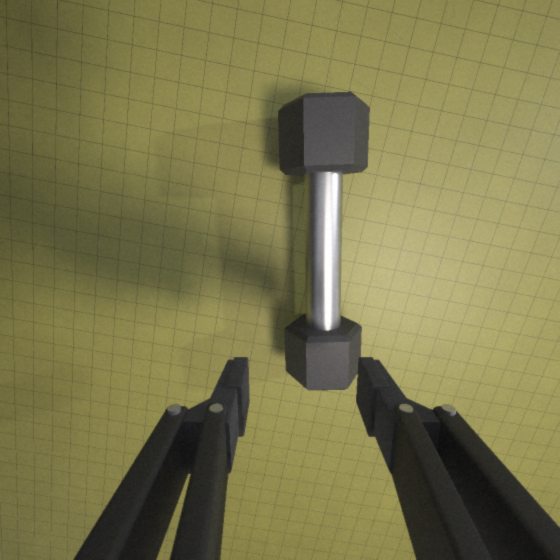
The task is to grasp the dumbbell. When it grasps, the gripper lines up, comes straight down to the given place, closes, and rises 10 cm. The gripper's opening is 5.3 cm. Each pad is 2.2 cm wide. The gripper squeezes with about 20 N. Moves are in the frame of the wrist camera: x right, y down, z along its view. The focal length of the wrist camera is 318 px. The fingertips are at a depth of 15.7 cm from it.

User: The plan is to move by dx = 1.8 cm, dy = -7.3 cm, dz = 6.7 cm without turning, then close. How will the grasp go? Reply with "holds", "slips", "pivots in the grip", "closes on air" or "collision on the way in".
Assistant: holds

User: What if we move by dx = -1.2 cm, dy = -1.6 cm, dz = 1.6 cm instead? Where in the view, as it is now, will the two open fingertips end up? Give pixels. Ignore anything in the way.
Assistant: (230, 340) and (328, 340)

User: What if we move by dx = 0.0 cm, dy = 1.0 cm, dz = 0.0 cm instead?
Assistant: (249, 399) and (356, 400)
